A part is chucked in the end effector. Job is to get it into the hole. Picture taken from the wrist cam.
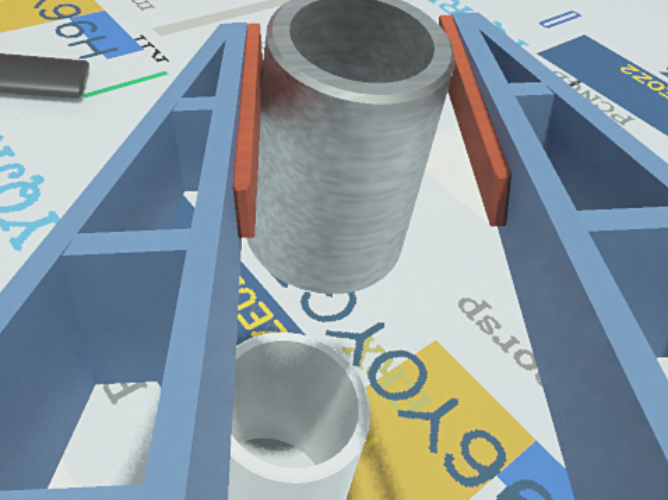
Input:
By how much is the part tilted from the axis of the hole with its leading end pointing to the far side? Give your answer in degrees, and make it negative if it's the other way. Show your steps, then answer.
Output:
Leading end at (324, 226)
30 mm back along its center line: (360, 46)
If it were straight, that would be at (368, 36)
The difference has a component of 11.0 px to the near side
At about 4.43 px/mm, that's 11.0 / 4.43 = 2.5 mm
Its upper end leans asin(2.5 / 30) = 5° that way, so its leading end points to the far side
So: +5
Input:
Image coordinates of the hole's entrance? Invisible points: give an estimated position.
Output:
(290, 399)
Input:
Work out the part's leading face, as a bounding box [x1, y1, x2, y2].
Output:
[244, 168, 402, 294]
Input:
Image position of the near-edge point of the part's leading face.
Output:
(308, 291)
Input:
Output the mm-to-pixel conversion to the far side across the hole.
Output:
5.7
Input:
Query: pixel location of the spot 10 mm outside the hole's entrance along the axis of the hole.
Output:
(300, 358)
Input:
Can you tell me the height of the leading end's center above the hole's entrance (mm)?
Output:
37.2 mm
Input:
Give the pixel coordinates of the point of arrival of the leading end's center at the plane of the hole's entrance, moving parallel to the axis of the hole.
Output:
(283, 399)
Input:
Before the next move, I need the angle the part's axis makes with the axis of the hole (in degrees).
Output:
5 degrees
